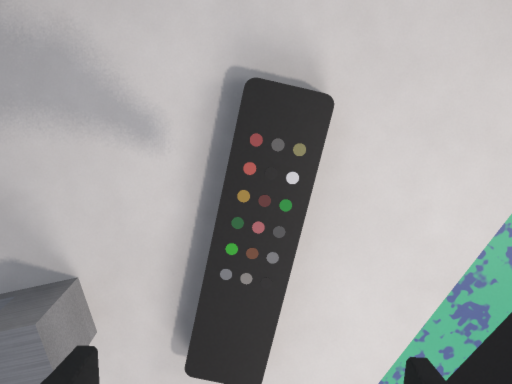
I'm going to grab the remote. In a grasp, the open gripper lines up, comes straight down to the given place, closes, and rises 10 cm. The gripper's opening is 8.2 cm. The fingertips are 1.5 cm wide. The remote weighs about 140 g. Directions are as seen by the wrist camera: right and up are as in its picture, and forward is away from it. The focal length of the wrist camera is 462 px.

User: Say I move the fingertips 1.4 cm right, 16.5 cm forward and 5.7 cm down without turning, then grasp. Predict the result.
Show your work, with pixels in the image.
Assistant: Open fingertips: (210, 358) and (341, 362)
Their height above the table: 1.2 cm
Way in: a finger hits the remote at (209, 356).
Answer: A finger hits the remote on the way in.

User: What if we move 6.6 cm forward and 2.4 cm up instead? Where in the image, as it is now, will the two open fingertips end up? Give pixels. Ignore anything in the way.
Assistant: (153, 249) and (352, 256)

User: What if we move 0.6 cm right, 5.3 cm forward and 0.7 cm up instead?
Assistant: (160, 296) and (374, 303)

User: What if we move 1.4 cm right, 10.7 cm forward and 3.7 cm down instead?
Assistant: (199, 361) and (362, 367)
